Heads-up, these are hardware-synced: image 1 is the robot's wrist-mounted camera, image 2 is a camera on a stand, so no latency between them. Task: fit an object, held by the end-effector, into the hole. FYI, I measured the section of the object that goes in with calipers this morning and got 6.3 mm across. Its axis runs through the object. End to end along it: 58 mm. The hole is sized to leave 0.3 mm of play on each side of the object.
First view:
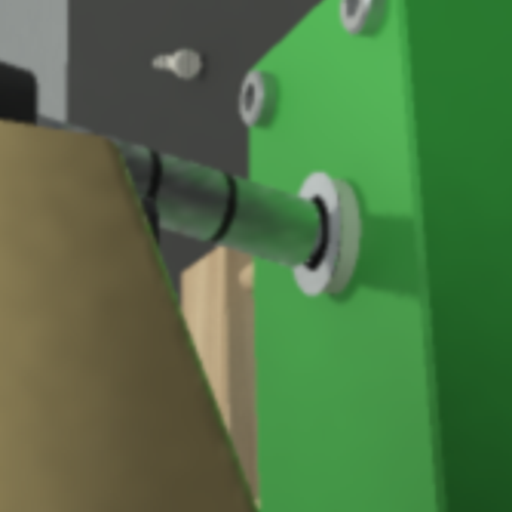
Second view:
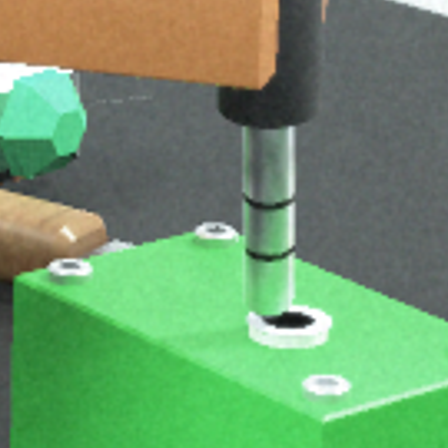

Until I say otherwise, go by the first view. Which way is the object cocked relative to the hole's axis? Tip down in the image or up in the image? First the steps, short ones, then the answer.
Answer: Tip at (308, 236)
10 mm back along its center line: (210, 205)
If it were straight, that would be at (203, 220)
The difference has a component of 15.8 px up in the image
At about 11.26 px/mm, that's 15.8 / 11.26 = 1.4 mm
Its back end leans asin(1.4 / 10) = 8° that way, so its tip points down in the image
=> Down

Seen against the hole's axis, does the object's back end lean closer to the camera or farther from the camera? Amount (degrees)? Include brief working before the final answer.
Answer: Tip at (308, 236)
10 mm back along its center line: (210, 205)
If it were straight, that would be at (203, 220)
The difference has a component of 3.9 px closer to the camera
At about 3.68 px/mm, that's 3.9 / 3.68 = 1.1 mm
Its back end leans asin(1.1 / 10) = 6° that way, so its tip points farther from the camera
=> 6° closer

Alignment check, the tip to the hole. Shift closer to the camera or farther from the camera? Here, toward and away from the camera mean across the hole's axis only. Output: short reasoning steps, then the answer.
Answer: The first view: tip at (308, 236), hole at (314, 233)
The second view: tip at (268, 309), hole at (288, 320)
Let g be the gap along the axis, d the offset away from the first view's camera, and s the offset downward in the first view
s ≈ 0.3 mm
In the first view it looks 0.5 mm out along the axis: 0.92 g + 0.38 d = 0.5
In the second view it looks -2.8 mm across the axis (right is positive): 0.91 d - 0.41 s = -2.8
Solving: g = 1.8 mm, d = -2.9 mm
=> Farther
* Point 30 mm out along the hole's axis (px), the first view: (2, 186)
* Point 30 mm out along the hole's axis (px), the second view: (300, 101)
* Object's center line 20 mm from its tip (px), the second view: (269, 174)
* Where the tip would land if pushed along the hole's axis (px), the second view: (268, 321)
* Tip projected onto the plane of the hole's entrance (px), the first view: (327, 238)

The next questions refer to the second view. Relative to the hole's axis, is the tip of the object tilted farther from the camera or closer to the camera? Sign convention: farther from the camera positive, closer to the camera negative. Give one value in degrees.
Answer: +10

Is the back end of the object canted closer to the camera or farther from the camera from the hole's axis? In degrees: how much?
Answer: 10° closer
